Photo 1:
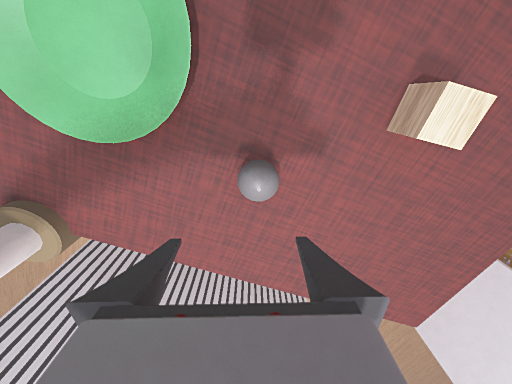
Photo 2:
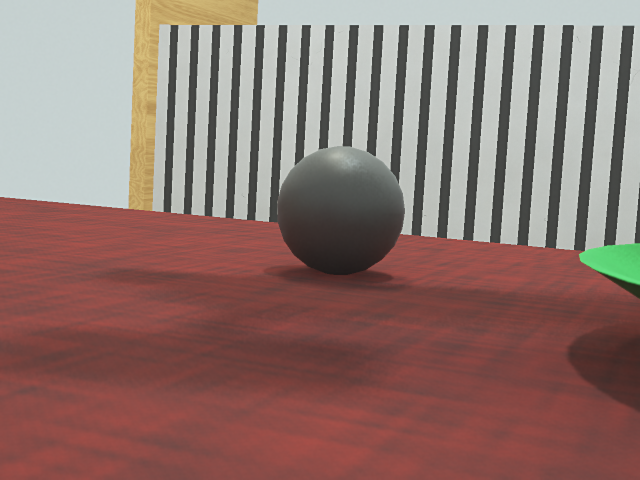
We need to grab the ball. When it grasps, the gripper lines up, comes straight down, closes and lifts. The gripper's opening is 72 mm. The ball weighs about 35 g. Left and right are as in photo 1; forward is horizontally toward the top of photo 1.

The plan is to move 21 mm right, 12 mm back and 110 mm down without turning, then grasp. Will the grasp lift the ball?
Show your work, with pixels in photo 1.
Open fingertips: (232, 187) and (294, 186)
Their height above the table: 26 mm
Way in: clear.
The fingers overlap it by 21 mm from their tips.
Width at the pads: 46 mm
Once gripped, the pads press on it about 15° from head-on.
Weight: about 35 g
Center of mass: (258, 180), 7 mm horizontally from the middle of where it's gripped
The pads can hold that.
Answer: Yes.
